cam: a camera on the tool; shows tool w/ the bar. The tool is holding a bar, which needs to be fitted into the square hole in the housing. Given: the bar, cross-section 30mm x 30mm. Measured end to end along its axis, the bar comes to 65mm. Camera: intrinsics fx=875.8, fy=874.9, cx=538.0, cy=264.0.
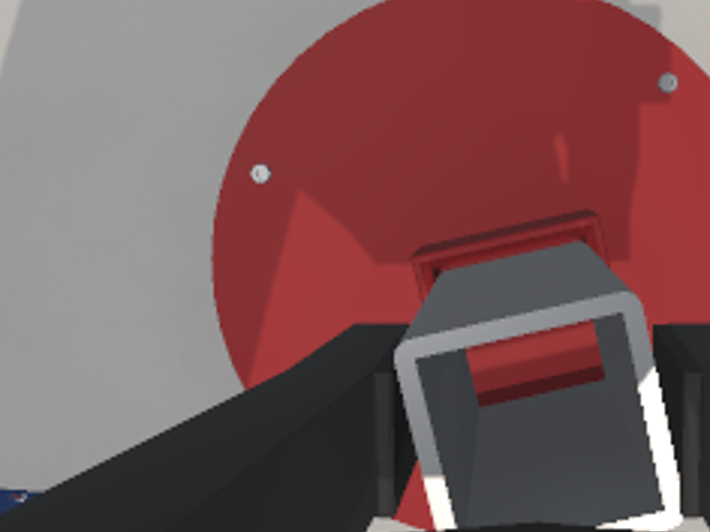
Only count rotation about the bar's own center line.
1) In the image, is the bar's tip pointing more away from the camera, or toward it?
Away
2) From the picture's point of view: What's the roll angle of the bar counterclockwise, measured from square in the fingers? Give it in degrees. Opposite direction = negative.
+13
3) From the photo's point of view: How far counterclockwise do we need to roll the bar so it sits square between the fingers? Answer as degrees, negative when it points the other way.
-13
